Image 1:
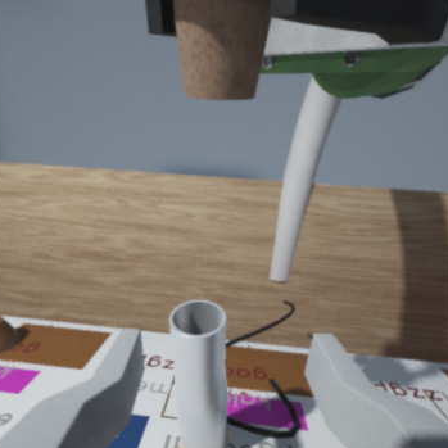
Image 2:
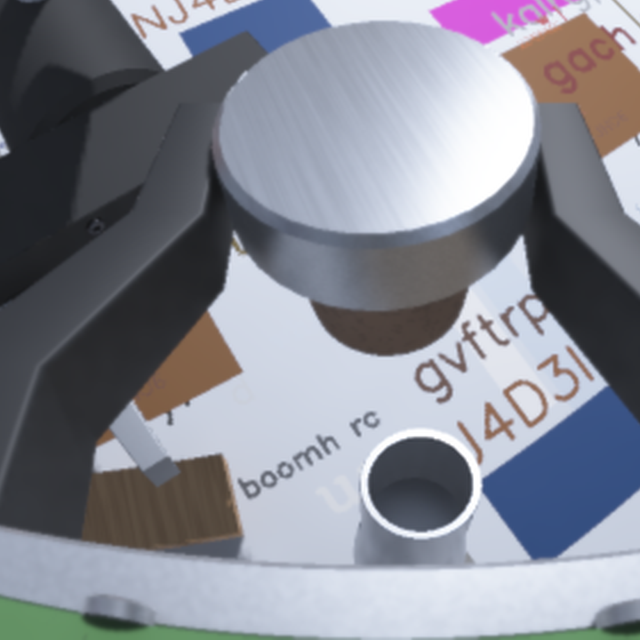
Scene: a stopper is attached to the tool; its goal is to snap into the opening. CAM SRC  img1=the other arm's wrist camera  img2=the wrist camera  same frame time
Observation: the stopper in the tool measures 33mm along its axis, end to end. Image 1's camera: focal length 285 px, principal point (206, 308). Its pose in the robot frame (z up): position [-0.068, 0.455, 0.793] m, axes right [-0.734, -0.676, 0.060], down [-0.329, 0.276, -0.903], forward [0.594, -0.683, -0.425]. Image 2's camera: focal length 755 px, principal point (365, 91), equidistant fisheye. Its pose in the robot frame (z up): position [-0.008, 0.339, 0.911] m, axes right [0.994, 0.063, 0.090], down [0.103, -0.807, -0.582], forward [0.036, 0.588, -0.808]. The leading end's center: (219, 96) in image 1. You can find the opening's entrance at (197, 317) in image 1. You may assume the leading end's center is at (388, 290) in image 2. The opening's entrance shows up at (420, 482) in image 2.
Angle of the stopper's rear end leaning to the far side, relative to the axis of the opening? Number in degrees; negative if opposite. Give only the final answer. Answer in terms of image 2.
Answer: 0
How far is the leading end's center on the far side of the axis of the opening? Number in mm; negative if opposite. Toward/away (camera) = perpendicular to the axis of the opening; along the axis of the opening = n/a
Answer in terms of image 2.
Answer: -5
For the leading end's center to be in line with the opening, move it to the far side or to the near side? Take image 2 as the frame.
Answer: Far side
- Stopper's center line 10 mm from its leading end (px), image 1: (221, 51)
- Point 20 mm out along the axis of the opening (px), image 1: (196, 284)
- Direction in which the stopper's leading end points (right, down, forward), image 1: [-0.02, 0.75, 0.67]
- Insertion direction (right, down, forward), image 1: [0.01, 0.78, 0.63]
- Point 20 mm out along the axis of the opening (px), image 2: (425, 452)
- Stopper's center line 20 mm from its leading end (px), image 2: (381, 192)
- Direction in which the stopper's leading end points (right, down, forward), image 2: [0.07, 0.76, 0.64]
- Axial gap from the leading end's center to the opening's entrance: 90 mm
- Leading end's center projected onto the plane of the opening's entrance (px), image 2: (382, 498)
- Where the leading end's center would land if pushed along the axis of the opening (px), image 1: (216, 320)
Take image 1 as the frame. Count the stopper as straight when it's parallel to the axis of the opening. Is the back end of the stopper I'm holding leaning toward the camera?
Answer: Yes.
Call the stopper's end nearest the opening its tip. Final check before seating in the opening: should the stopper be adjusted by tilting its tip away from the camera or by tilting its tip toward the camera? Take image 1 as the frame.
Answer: It should be adjusted by tilting its tip 3° toward the camera.
